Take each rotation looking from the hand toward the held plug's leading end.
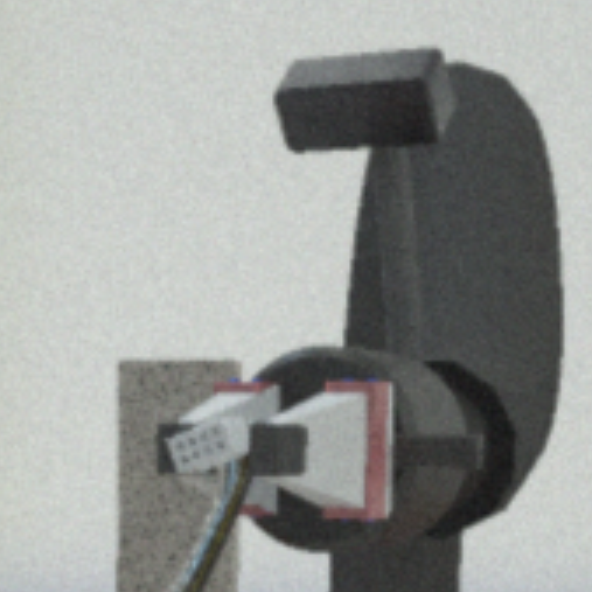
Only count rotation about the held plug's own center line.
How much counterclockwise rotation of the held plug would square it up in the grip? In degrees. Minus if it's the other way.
21
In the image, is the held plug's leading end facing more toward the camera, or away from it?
toward
